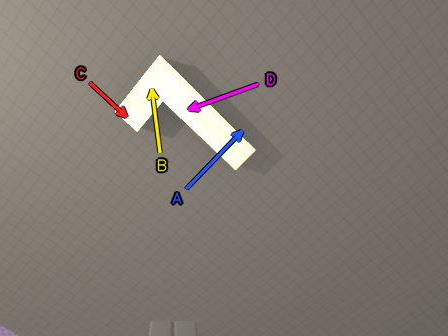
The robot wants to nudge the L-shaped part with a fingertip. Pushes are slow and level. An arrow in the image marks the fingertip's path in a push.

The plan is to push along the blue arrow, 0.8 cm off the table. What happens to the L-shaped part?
It slides, and turns counterclockwise by about 30° (seen from above).
